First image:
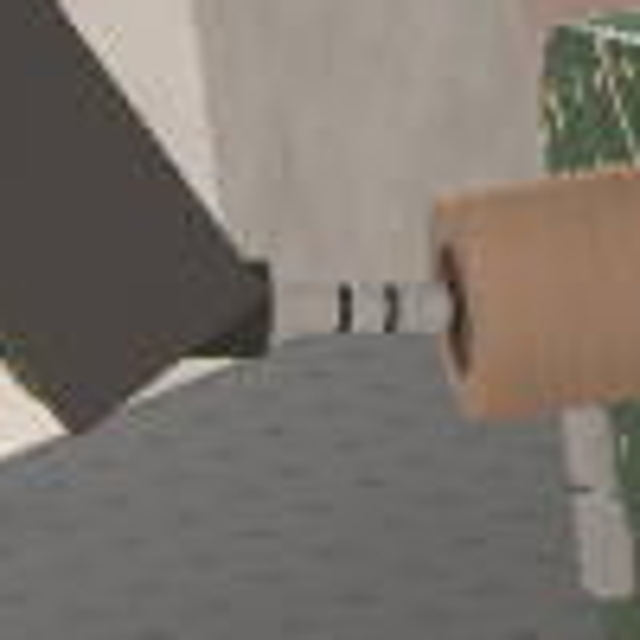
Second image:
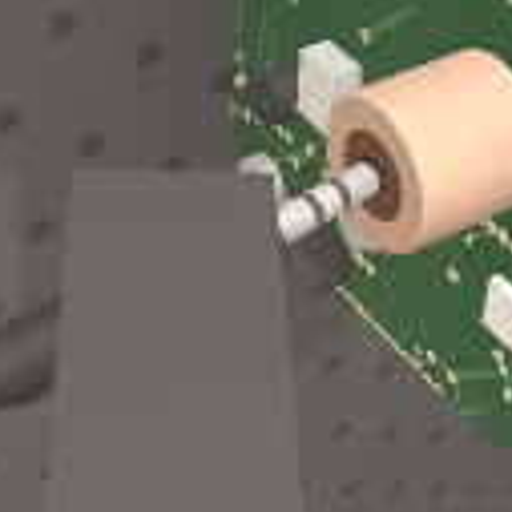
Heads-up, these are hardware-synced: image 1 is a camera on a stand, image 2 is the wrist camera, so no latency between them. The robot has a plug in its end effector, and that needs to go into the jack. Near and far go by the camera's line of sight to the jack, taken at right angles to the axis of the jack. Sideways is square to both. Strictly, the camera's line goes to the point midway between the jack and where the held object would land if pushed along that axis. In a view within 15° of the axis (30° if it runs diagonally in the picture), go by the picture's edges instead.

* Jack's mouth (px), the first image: (455, 309)
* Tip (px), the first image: (450, 309)
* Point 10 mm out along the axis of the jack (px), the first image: (322, 330)
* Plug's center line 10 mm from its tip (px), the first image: (316, 308)
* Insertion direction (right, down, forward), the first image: [0.98, -0.16, 0.13]
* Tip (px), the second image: (369, 176)
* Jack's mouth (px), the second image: (372, 175)
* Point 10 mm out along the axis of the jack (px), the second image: (286, 208)
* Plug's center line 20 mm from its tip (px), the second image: (211, 263)
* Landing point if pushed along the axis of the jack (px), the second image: (372, 175)
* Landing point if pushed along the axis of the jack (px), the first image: (454, 308)

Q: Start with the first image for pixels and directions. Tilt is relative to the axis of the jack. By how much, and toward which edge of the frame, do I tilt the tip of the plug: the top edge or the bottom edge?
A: 9° toward the top edge

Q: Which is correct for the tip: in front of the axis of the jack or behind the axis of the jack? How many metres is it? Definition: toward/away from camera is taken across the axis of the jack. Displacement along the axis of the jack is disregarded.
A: 0.0000 m

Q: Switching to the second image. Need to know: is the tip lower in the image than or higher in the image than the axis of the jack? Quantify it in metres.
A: 0.0000 m
